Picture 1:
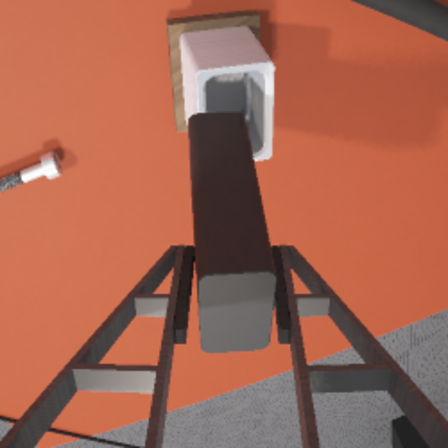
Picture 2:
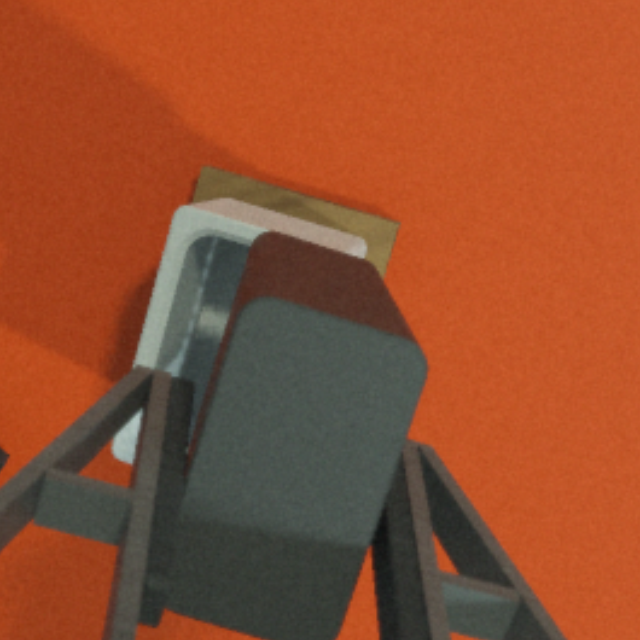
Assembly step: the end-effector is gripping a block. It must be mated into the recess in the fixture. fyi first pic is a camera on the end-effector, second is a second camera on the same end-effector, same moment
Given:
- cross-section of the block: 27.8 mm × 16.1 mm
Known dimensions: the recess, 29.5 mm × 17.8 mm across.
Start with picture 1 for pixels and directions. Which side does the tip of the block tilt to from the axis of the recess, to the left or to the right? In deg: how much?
right, 8.3 deg
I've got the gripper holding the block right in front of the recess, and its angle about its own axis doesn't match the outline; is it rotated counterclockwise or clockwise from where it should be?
It's rotated 1.6° clockwise from where it should be.
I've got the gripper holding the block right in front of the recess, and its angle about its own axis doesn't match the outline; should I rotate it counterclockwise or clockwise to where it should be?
Rotate it 1.6° counterclockwise.
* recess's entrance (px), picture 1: (236, 118)
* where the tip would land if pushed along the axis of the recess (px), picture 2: (297, 343)
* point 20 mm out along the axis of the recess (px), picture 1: (254, 155)
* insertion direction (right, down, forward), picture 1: [-0.23, -0.67, 0.70]
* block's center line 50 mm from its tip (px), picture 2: (288, 451)
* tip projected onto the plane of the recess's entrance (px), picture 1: (210, 134)
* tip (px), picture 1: (217, 152)
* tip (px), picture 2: (286, 354)
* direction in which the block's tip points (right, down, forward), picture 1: [-0.09, -0.70, 0.71]
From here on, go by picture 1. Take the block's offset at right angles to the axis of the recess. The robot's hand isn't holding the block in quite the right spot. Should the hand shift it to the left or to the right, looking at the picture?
It should shift it to the right.
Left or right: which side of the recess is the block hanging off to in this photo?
left
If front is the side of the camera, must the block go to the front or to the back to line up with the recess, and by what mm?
To the front, 2 mm.
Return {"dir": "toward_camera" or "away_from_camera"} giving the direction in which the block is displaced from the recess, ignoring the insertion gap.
{"dir": "away_from_camera"}
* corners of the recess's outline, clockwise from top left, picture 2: (190, 229), (323, 269), (260, 485), (132, 444)
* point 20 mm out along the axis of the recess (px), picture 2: (194, 383)
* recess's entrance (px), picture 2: (226, 358)
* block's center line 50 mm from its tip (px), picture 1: (232, 283)
